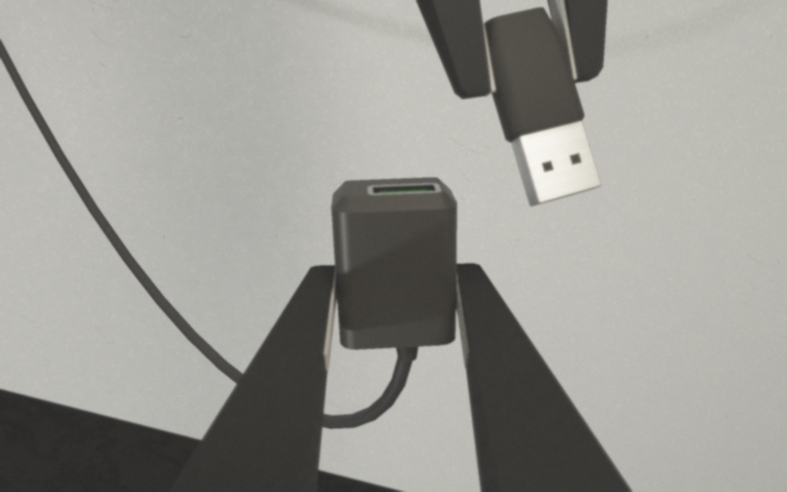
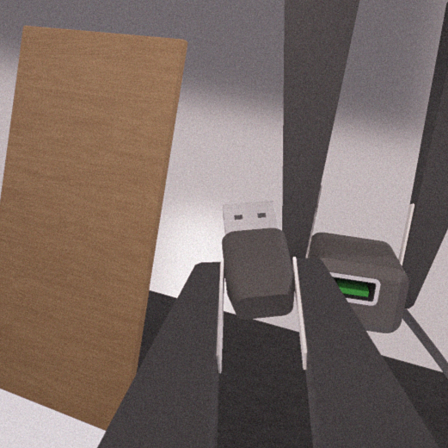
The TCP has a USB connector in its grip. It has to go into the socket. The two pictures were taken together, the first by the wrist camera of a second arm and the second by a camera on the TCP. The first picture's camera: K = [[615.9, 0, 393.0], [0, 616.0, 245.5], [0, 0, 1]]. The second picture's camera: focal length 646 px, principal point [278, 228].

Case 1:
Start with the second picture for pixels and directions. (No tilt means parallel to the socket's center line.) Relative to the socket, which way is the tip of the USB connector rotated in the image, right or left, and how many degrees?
Left, 10 degrees
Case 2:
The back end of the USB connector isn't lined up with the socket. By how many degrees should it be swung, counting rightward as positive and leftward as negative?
-10°
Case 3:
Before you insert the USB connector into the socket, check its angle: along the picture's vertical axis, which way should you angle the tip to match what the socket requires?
Down
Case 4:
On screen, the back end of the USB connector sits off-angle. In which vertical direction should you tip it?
Up
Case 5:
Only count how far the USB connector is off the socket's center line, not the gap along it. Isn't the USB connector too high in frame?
Yes
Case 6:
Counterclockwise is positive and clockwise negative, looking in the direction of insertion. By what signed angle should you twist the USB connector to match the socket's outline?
-10°
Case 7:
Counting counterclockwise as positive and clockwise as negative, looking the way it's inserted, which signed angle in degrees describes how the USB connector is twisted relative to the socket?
10°
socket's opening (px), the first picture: [403, 189]
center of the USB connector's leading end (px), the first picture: [565, 196]
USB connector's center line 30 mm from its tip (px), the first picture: [516, 33]
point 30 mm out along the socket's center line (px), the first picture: [400, 27]
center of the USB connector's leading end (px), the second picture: [247, 209]
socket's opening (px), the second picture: [349, 288]
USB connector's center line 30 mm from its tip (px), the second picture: [262, 297]
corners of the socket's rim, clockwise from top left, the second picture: [326, 275], [376, 283], [373, 302], [323, 294]
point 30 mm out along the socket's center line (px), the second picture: [360, 334]
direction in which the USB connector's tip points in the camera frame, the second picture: [-0.14, -0.60, 0.78]
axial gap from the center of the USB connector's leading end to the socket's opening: 2 mm
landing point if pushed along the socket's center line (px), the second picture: [248, 208]
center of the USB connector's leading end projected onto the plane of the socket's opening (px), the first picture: [564, 207]
